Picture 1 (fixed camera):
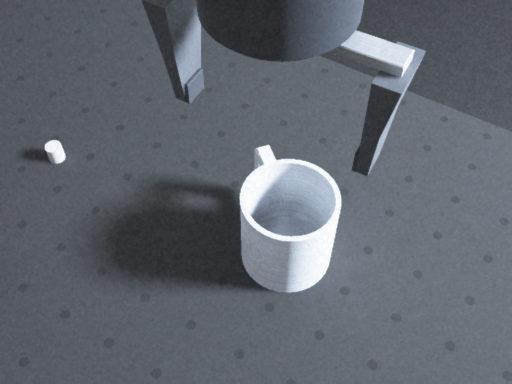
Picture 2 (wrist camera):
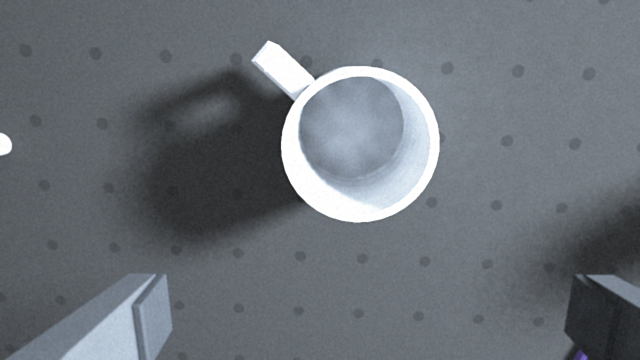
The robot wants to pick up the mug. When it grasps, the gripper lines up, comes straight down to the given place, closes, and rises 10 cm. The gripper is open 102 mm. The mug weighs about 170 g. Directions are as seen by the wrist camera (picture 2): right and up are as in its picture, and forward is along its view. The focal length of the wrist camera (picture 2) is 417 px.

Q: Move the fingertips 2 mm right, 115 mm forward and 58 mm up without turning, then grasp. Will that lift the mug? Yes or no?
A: Yes

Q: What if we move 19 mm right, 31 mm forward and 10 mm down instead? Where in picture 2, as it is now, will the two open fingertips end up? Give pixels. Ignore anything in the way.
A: (261, 305) and (569, 306)

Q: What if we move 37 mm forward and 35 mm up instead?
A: (208, 169) and (503, 168)

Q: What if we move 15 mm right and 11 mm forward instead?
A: (236, 289) and (596, 290)

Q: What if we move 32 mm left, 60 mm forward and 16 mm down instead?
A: (144, 296) and (397, 297)

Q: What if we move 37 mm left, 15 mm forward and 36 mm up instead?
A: (60, 164) and (408, 163)
